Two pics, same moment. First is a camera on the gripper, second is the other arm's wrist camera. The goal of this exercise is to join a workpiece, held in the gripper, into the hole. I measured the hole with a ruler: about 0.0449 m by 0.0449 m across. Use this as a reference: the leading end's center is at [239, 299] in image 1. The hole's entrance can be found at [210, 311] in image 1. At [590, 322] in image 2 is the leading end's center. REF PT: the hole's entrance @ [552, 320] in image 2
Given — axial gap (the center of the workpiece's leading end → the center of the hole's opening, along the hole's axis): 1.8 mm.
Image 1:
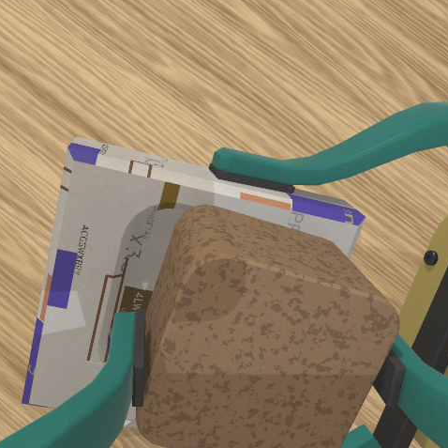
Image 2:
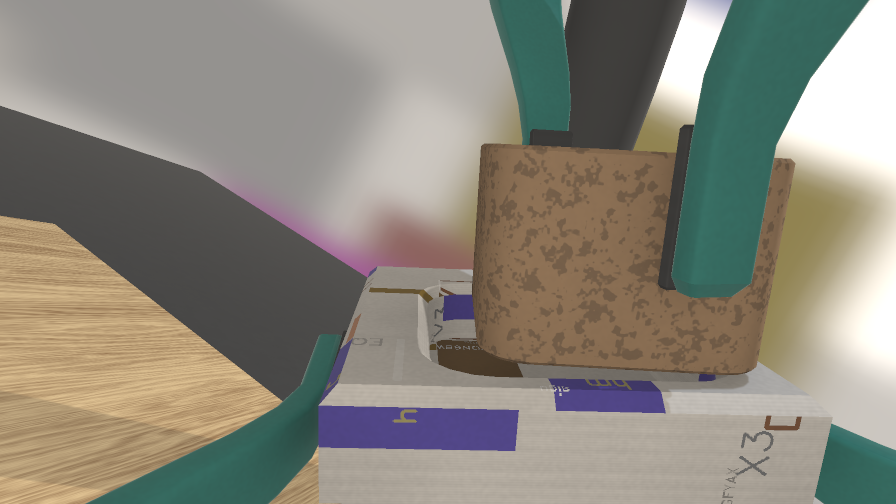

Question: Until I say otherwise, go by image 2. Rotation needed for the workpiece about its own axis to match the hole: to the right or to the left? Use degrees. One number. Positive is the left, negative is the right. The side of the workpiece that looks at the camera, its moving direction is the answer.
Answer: -4
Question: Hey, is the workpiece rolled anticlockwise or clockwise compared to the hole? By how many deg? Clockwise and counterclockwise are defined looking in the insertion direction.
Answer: 4° clockwise
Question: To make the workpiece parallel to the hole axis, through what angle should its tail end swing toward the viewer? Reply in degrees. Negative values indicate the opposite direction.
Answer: 0
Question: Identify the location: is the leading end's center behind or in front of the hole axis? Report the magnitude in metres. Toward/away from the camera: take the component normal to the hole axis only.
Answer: 0.0036 m in front
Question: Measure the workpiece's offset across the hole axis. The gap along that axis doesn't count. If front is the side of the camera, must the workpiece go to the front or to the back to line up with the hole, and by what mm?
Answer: To the back, 3.6 mm.
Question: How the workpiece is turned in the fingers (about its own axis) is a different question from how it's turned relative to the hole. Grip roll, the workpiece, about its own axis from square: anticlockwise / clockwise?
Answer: Clockwise
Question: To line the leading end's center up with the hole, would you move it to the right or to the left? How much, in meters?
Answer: 0.0066 m left
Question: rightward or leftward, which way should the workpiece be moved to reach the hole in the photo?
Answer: leftward
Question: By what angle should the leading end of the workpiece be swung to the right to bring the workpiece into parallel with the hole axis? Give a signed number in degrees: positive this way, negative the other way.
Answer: 0
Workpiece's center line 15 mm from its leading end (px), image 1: [251, 334]
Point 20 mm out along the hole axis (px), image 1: [221, 360]
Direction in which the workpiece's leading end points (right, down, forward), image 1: [-0.07, -0.32, 0.94]
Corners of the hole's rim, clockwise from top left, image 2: [427, 284], [625, 291], [743, 377], [431, 369]
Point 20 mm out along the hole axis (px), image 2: [562, 211]
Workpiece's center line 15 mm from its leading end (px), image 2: [600, 236]
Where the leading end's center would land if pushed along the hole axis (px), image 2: [589, 332]
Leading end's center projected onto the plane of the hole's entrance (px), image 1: [238, 296]
